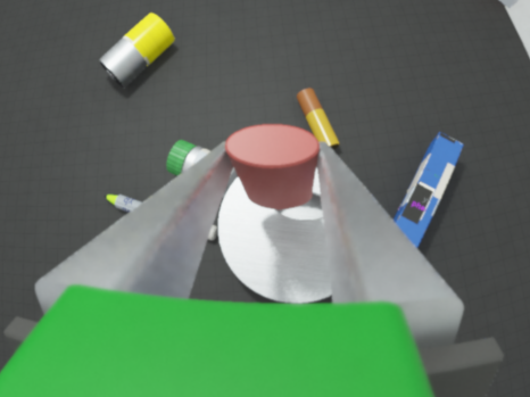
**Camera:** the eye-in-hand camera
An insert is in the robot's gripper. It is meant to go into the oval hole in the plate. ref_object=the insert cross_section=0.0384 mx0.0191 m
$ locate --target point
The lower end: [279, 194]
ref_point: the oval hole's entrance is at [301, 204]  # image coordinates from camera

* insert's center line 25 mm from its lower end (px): [277, 181]
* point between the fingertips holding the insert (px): [274, 154]
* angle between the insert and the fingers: 39°
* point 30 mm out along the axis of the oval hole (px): [301, 193]
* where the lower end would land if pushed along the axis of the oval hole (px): [281, 206]
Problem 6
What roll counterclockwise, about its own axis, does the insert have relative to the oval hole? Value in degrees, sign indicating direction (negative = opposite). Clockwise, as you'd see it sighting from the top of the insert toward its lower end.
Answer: 7
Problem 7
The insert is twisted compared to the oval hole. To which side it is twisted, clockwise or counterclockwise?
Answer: Counterclockwise
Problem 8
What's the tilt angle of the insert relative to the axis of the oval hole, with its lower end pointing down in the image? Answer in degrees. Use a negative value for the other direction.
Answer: 0
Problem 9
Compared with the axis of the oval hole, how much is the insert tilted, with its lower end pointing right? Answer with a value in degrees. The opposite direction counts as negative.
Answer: 0
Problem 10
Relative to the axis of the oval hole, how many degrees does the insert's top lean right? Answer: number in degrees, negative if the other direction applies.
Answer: 0
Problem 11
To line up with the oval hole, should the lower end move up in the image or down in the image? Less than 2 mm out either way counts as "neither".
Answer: neither
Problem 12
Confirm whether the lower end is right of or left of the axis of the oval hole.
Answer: left
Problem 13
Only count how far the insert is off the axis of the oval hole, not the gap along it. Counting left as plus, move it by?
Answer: -13 mm
